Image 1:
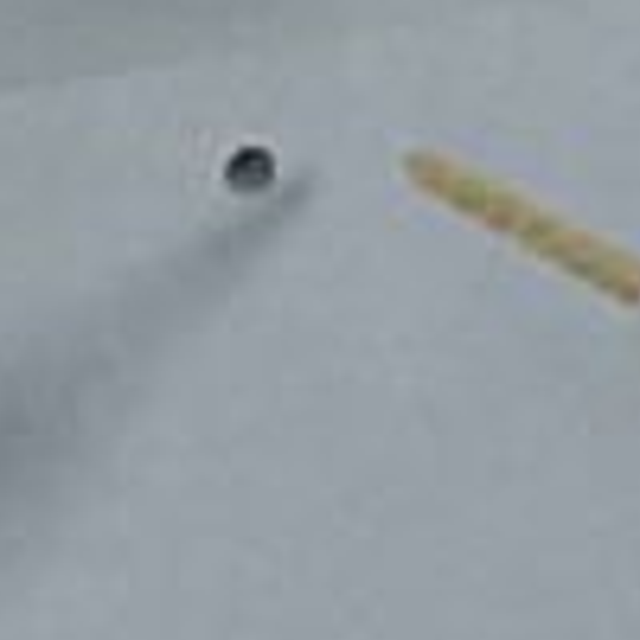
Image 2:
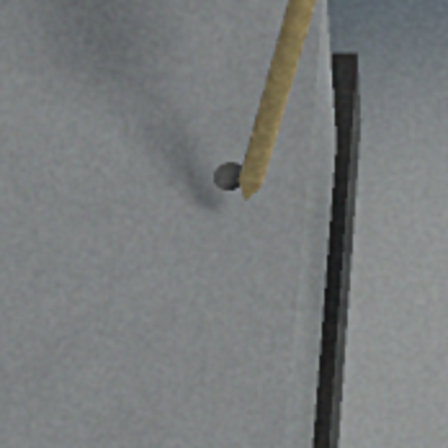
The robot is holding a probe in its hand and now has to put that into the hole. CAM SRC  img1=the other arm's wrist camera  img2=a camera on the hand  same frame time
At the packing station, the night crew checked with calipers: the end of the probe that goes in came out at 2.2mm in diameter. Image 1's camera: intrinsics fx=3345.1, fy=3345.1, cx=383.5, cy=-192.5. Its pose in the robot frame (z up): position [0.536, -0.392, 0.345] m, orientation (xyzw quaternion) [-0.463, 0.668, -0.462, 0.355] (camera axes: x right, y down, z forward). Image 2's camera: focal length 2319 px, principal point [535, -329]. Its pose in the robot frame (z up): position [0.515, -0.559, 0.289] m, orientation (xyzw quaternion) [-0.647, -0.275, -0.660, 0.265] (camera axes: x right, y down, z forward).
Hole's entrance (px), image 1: [250, 171]
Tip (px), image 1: [406, 157]
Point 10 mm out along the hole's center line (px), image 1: [301, 242]
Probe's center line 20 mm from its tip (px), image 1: [535, 228]
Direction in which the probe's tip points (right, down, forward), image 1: [-0.32, -0.08, 0.94]
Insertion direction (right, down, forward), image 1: [-0.32, -0.29, 0.90]
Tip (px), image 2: [245, 199]
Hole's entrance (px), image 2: [229, 176]
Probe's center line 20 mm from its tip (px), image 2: [280, 78]
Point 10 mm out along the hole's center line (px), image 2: [222, 116]
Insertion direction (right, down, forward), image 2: [-0.02, 0.71, 0.71]
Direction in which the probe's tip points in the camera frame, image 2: [-0.23, 0.67, 0.70]
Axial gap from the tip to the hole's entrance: 7.4 mm
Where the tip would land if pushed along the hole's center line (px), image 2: [250, 242]
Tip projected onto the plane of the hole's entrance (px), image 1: [364, 108]
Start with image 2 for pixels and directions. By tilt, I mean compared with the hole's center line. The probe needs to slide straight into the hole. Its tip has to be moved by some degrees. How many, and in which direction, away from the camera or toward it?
3.6 degrees, toward the camera.
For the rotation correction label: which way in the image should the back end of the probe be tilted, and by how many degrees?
Left, 11.8°
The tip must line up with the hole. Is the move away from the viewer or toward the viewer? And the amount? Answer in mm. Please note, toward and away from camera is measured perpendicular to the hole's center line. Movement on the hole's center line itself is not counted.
Away, 7.5 mm
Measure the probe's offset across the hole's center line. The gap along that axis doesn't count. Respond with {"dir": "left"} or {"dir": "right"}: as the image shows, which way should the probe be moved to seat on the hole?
{"dir": "left"}
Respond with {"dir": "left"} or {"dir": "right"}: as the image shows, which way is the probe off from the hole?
{"dir": "right"}
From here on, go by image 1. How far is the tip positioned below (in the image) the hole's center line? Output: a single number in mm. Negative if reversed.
-3.0
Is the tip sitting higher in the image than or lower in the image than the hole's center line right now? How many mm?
Higher, 3.0 mm
